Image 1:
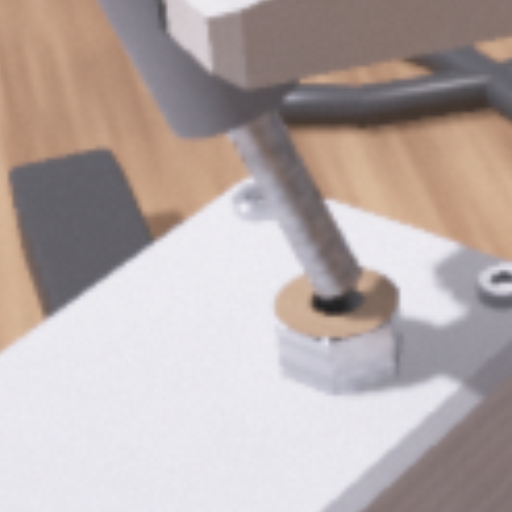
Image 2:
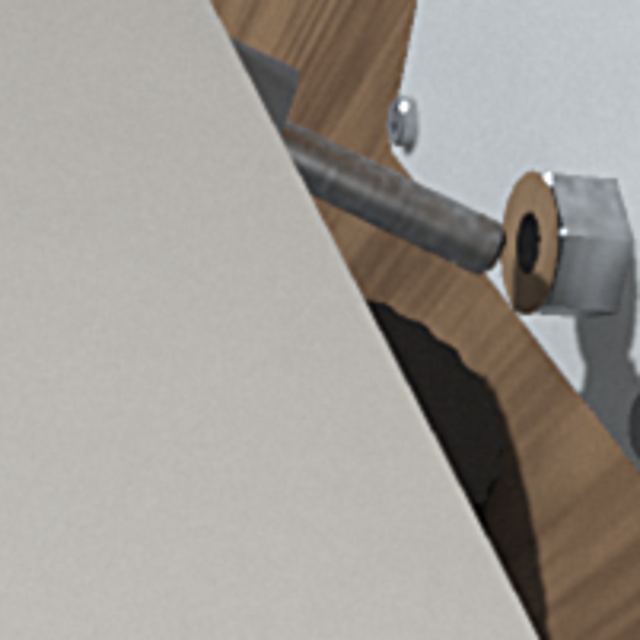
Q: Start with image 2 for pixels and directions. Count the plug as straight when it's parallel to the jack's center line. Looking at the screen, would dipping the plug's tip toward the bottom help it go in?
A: No
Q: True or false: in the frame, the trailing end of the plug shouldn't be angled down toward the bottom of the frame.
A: False
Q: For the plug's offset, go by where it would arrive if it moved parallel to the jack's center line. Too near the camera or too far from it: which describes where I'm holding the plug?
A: Too far from it.
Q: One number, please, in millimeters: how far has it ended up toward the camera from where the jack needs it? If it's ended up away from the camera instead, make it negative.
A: -1 mm
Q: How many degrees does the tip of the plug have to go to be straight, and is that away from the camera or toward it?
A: 4°, away from the camera
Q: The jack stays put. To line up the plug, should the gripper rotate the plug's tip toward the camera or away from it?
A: Rotate the tip 4° away from the camera.
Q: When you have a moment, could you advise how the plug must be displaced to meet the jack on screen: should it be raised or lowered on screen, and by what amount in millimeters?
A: Raised, 1 mm
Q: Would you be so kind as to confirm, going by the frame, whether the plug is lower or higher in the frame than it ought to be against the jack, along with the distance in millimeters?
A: Lower, 1 mm
